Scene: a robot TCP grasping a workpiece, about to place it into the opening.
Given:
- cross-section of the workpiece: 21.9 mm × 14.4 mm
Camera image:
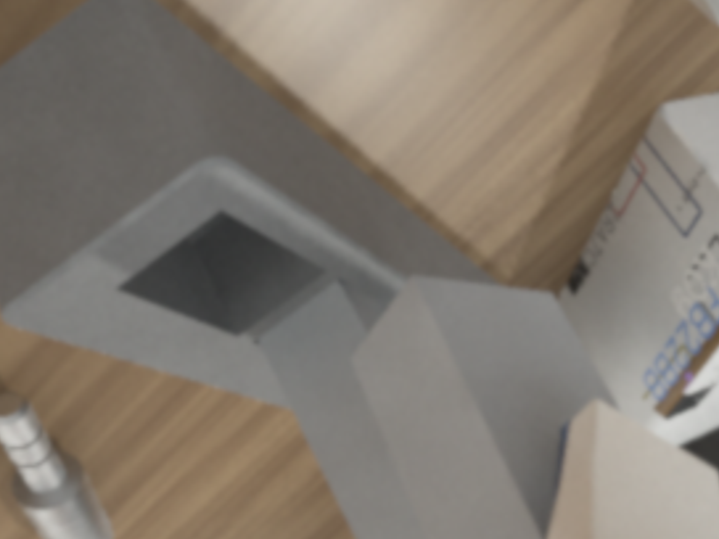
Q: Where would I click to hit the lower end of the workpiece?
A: [453, 320]

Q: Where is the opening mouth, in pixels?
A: [230, 279]

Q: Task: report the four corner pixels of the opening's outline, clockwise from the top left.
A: [115, 289], [221, 209], [327, 271], [238, 337]

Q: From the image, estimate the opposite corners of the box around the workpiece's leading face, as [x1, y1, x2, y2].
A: [355, 275, 544, 358]

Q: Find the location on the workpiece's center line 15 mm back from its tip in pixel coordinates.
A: [503, 419]

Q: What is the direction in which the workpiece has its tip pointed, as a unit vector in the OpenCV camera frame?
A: [-0.46, -0.73, 0.50]

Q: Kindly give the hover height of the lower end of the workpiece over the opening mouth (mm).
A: 20

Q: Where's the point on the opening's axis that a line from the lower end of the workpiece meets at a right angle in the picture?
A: [295, 409]

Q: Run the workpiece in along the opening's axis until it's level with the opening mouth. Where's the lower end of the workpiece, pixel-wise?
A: [381, 201]

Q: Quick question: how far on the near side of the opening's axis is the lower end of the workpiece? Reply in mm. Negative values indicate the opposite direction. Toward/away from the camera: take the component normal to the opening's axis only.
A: 1

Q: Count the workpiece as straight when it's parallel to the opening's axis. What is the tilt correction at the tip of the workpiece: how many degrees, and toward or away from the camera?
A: 7° toward the camera

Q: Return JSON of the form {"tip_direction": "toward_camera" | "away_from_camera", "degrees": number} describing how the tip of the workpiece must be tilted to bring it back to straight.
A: {"tip_direction": "toward_camera", "degrees": 7}

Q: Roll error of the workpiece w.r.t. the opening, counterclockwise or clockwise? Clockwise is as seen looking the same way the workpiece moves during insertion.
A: Counterclockwise

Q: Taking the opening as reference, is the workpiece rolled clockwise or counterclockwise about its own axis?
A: Counterclockwise

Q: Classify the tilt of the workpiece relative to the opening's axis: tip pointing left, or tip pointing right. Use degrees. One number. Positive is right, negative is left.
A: 4

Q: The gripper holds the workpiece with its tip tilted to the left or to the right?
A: The tip is tilted to the right.
